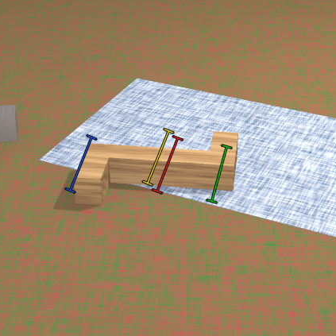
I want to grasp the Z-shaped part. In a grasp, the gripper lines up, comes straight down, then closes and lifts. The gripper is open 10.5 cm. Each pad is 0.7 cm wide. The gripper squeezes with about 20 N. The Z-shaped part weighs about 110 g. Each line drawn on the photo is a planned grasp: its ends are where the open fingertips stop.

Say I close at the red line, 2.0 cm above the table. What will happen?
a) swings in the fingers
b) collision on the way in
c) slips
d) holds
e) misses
d
